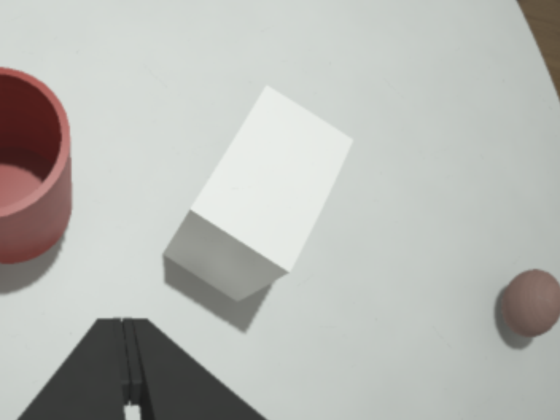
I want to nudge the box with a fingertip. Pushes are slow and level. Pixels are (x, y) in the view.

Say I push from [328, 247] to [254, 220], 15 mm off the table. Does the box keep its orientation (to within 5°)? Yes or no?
Yes
